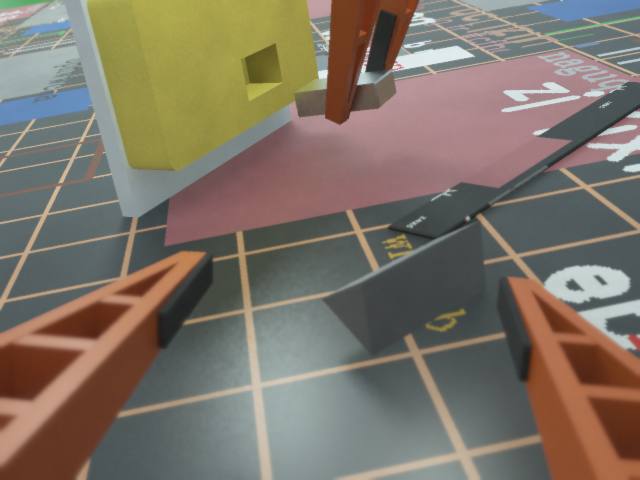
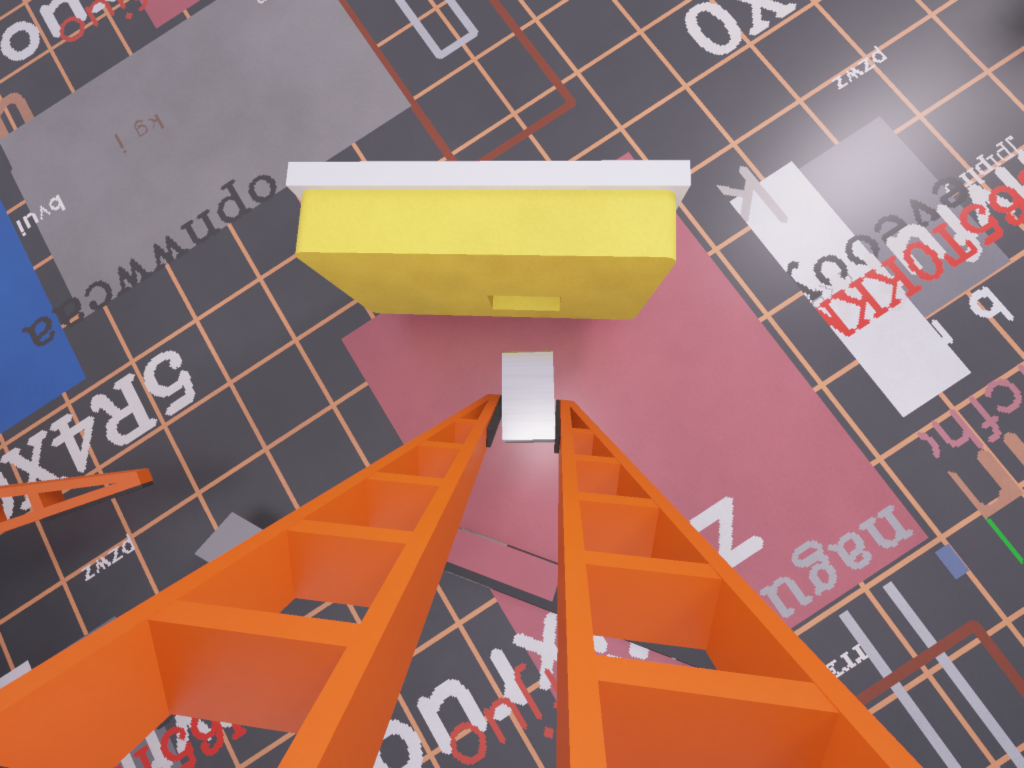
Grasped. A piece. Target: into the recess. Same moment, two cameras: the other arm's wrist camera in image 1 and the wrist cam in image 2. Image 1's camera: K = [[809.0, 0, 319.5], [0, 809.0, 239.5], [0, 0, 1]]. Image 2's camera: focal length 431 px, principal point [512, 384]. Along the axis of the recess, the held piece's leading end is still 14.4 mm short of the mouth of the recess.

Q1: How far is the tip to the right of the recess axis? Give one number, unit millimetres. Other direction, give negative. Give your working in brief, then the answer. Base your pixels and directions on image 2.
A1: Tip at [527, 354], recess at [524, 303]
Gap along the axis ≈ 14.4 mm
Pushed straight in, it lands at [529, 312]
Its miss has a component of 5.1 px to the right
Scale that way ≈ 3.05 px/mm
Offset = 5.1 / 3.05 = 1.7 mm
So: 1.7
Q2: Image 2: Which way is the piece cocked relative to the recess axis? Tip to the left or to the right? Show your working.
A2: Tip at [527, 354]
20 mm back along its center line: [528, 413]
If it were straight, that would be at [525, 413]
The difference has a component of 3.7 px to the right
At about 3.05 px/mm, that's 3.7 / 3.05 = 1.2 mm
Its rear end leans asin(1.2 / 20) = 3° that way, so its tip points to the left
So: left
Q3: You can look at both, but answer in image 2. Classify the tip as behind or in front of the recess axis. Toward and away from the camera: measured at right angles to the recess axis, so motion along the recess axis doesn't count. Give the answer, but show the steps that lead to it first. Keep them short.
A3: Image 2: tip at [527, 354], recess at [524, 303]
Image 1: tip at [305, 98], recess at [262, 71]
Let g be the gap along the axis, d the offset away from image 2's camera, and s the offset to the right in image 2
s ≈ 1.7 mm
In image 2 it looks 16.6 mm out along the axis: 0.95 g + 0.3 d = 16.6
In image 1 it looks 9.3 mm across the axis (down is positive): 0.98 d - 0.19 s = 9.3
Solving: g = 14.4 mm, d = 9.8 mm
So: behind
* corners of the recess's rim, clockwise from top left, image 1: [240, 59], [275, 43], [282, 82], [249, 101]
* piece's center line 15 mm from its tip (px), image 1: [346, 93]
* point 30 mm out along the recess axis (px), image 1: [341, 68]
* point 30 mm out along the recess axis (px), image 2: [520, 397]
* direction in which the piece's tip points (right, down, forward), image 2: [-0.01, -0.98, 0.20]
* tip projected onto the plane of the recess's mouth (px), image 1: [269, 98]
